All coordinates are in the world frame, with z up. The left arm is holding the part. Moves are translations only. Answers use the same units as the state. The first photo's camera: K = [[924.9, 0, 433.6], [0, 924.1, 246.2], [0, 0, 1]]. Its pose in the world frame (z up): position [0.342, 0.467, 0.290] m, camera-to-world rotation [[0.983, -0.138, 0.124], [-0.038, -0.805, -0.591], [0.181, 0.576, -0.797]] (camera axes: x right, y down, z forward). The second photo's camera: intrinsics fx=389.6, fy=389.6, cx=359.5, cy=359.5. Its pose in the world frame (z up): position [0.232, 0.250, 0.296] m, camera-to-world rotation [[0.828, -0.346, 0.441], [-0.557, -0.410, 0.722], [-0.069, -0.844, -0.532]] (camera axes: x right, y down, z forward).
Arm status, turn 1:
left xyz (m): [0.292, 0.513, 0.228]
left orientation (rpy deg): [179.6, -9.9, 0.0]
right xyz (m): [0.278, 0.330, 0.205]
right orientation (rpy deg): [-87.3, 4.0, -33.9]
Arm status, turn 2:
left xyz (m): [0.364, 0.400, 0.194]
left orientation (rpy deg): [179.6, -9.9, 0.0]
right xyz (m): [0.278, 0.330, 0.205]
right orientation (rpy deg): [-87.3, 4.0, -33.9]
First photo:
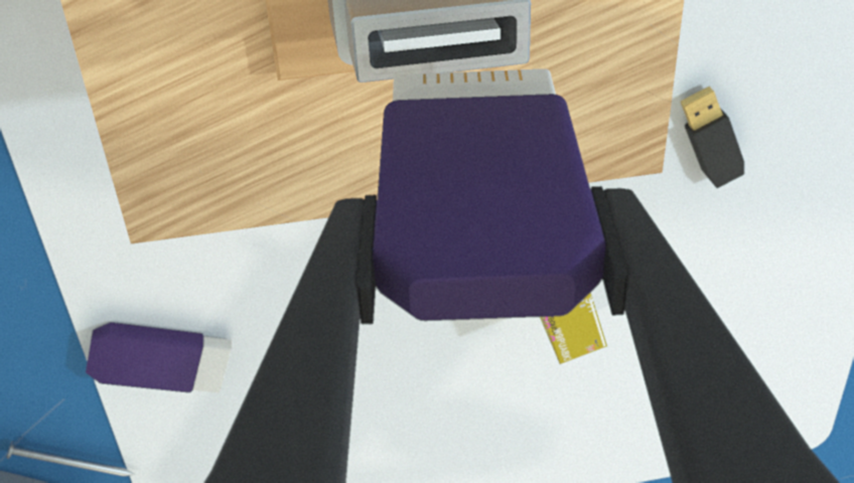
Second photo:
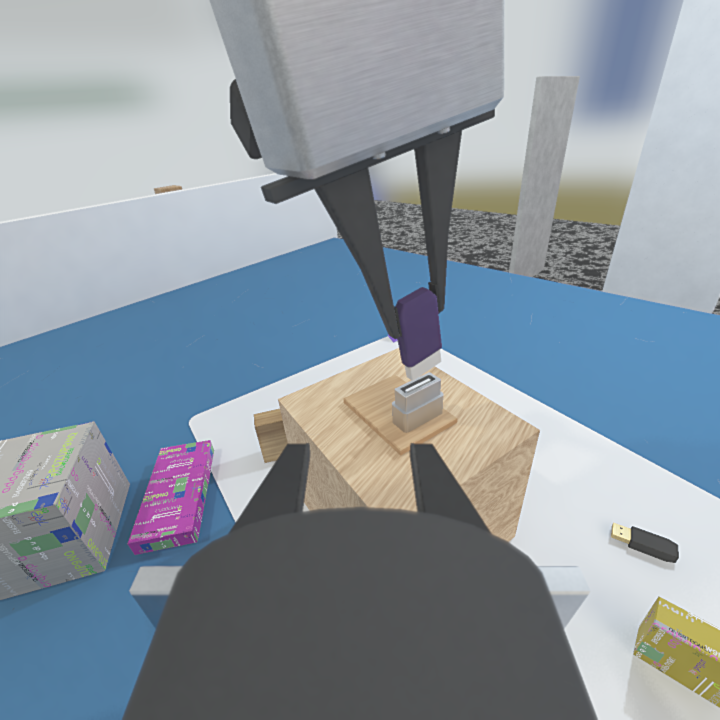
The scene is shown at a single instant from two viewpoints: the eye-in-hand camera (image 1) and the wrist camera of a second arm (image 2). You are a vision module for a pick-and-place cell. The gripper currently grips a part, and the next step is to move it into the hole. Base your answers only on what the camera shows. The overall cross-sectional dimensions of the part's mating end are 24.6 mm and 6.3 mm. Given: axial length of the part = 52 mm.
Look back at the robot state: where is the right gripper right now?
[0.278, 0.330, 0.205]
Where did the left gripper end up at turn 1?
[0.292, 0.513, 0.228]
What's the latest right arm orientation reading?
[-87.3, 4.0, -33.9]
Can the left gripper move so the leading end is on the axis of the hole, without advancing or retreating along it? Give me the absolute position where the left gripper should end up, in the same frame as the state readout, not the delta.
[0.362, 0.403, 0.194]
